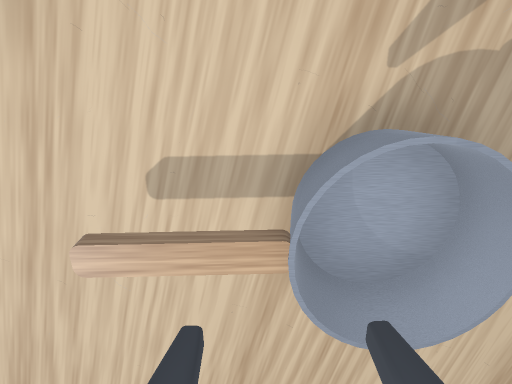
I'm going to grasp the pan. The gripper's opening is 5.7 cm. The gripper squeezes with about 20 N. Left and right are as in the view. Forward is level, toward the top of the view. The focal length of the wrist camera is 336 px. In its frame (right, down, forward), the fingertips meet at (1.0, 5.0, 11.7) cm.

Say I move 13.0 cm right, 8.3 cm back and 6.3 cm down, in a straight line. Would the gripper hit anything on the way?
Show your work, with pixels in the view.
Path of the gripper's tip: (285, 334) to (480, 356)
Height above the table: 13.3 cm to 7.0 cm
Nothing is in the way.
Answer: No.
